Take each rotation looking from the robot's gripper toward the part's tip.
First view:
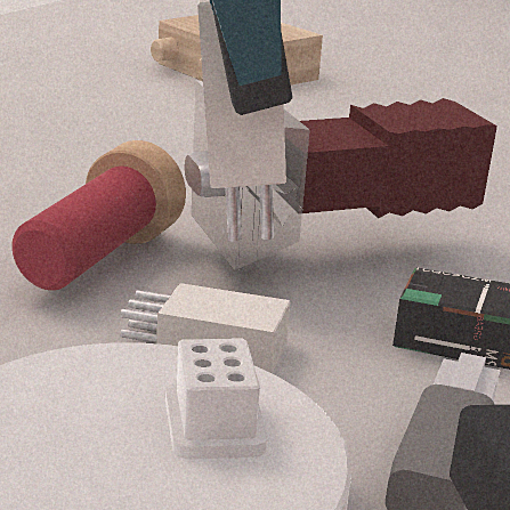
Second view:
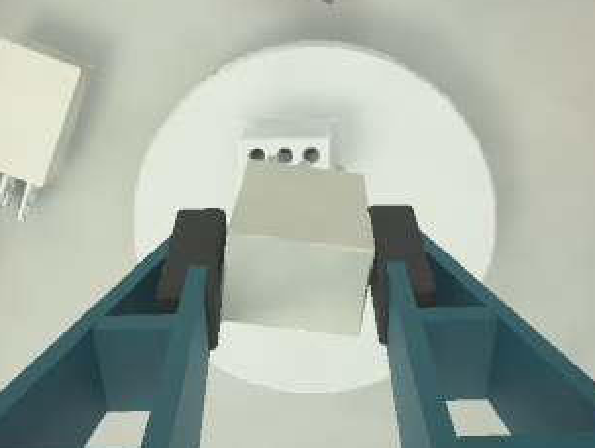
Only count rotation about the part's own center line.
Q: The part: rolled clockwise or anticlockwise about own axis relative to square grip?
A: clockwise
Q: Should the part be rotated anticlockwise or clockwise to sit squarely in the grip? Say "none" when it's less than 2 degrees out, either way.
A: anticlockwise
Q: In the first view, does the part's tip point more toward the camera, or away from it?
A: away
